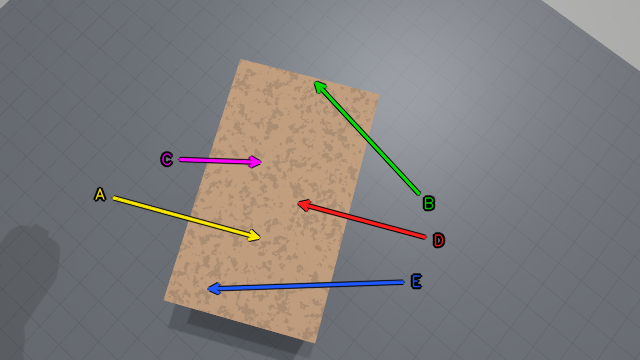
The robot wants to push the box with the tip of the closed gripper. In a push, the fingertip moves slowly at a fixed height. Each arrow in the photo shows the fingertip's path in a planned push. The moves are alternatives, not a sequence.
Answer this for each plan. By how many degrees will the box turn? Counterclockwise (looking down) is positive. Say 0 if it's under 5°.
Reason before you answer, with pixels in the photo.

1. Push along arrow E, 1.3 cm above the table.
Center of mass: (281, 198)
Path: (402, 282) to (210, 288)
Looking along the push, its line passes 4.0 cm left of the center of mass.
Pushing on the left turns it clockwise.
Answer: -43

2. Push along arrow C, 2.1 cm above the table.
Center of mass: (281, 198)
Path: (180, 159) to (258, 162)
Looking along the push, its line passes 1.7 cm left of the center of mass.
Pushing on the left turns it clockwise.
Answer: -19
